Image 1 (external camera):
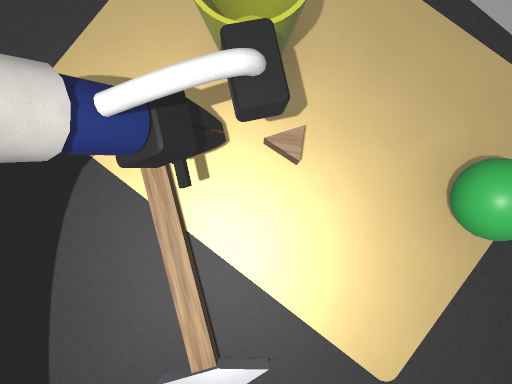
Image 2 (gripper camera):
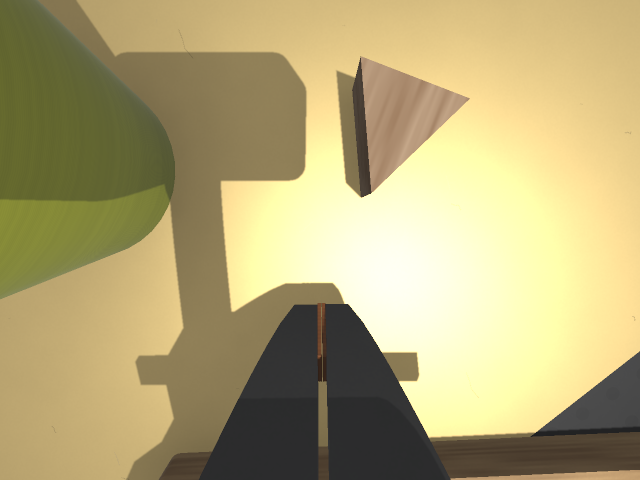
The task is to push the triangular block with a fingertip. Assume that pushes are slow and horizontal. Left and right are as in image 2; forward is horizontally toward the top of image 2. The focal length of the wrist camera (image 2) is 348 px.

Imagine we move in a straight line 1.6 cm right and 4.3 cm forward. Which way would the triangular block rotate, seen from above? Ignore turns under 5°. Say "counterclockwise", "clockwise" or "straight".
straight
